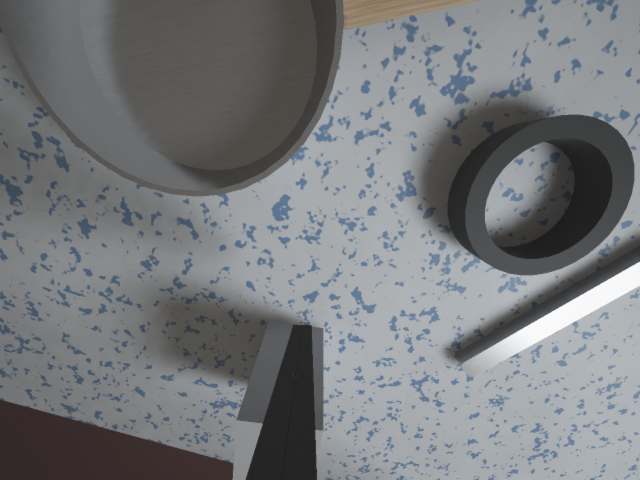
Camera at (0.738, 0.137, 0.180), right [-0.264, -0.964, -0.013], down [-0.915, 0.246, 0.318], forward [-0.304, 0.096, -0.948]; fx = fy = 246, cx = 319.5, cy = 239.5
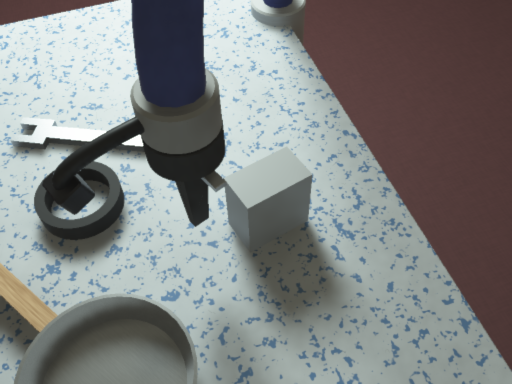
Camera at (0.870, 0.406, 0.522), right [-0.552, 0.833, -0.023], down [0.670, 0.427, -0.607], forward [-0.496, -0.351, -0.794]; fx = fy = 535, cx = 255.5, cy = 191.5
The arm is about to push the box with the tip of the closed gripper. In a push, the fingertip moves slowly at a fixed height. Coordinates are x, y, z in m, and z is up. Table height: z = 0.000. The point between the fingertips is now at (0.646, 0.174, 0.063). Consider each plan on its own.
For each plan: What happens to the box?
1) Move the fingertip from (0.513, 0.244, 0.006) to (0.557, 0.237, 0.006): It slides, and turns clockwise by about 10° (seen from above).
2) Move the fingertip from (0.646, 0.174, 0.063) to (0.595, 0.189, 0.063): It slides, and turns clockwise by about 5° (seen from above).
